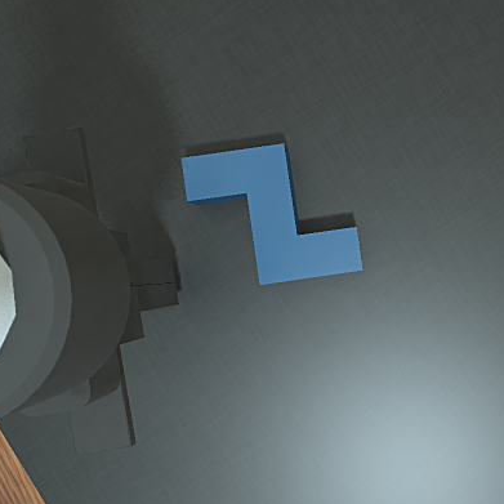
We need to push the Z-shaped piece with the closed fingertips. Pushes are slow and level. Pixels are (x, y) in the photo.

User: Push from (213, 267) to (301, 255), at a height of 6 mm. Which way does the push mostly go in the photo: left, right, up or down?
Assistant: right

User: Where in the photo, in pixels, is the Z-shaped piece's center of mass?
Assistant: (274, 215)

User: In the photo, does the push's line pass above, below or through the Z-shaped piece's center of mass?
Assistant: Below it

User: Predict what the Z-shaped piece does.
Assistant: It slides, and turns counterclockwise by about 30° (seen from above).
